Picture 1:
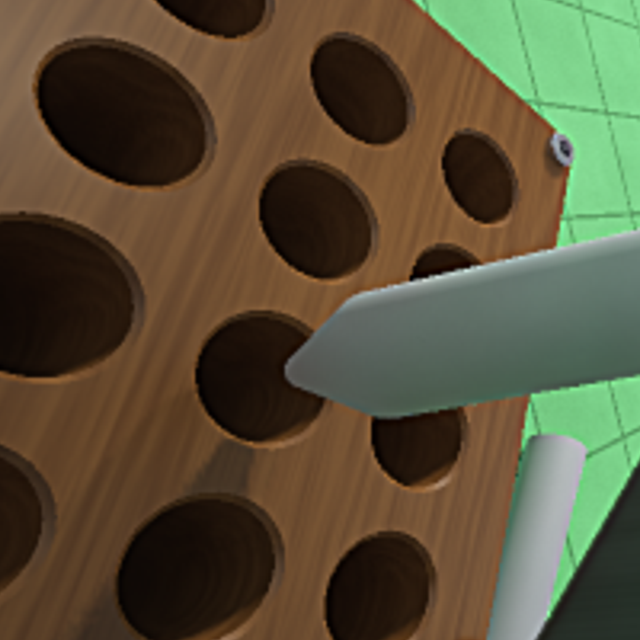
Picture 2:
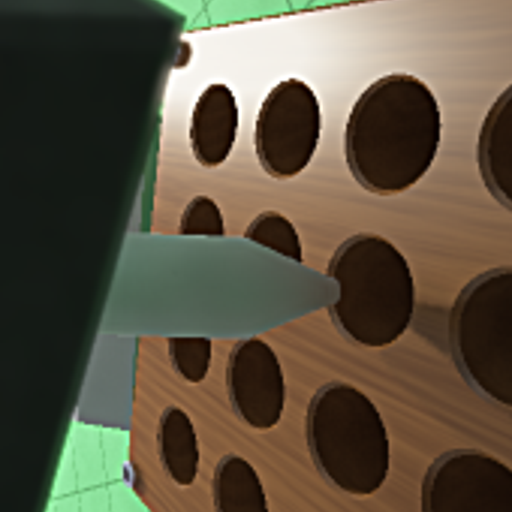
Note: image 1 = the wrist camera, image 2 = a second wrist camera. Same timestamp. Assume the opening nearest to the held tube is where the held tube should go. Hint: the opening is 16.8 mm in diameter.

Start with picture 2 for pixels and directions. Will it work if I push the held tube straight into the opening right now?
Yes. It's lined up and straight, so slide it straight in.
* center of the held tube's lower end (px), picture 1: [300, 371]
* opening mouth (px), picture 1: [270, 378]
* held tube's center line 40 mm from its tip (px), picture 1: [557, 320]
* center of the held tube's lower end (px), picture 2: [331, 290]
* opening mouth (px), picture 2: [365, 291]
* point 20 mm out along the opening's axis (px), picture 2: [237, 287]
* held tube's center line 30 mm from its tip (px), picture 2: [139, 284]
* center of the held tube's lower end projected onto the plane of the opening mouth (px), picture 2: [365, 291]
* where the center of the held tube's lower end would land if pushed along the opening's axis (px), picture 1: [270, 377]
